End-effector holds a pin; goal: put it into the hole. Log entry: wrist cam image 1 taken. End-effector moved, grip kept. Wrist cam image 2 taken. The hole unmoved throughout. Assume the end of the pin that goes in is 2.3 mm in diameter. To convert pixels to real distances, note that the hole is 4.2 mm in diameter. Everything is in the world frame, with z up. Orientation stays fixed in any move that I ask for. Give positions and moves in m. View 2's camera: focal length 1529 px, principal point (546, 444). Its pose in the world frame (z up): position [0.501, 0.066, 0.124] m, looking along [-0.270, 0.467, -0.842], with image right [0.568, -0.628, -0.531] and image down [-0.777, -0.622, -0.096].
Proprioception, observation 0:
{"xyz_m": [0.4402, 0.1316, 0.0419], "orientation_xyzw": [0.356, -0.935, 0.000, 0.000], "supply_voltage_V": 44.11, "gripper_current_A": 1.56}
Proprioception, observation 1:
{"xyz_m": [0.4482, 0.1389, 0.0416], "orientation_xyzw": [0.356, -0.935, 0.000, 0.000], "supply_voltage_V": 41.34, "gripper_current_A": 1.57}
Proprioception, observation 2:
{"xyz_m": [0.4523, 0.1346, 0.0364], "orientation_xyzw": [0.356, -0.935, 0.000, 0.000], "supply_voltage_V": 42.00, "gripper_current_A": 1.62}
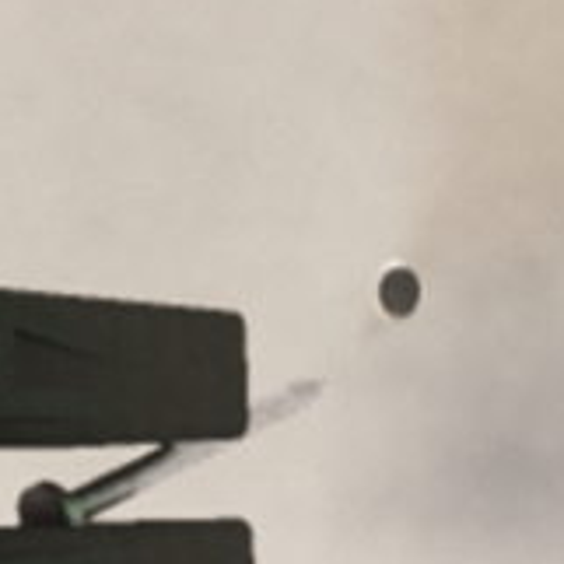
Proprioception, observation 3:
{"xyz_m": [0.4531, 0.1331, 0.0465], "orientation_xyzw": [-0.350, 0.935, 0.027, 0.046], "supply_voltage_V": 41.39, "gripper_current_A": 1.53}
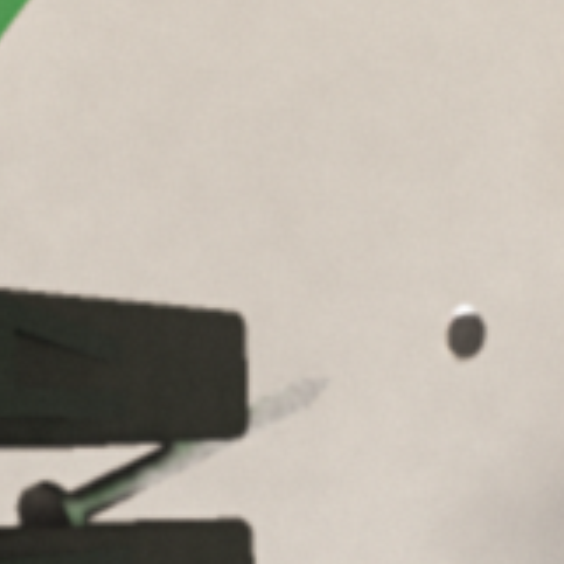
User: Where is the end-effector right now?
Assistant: [0.4531, 0.1331, 0.0465]
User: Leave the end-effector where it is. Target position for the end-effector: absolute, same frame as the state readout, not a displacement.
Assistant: [0.4531, 0.1331, 0.0465]
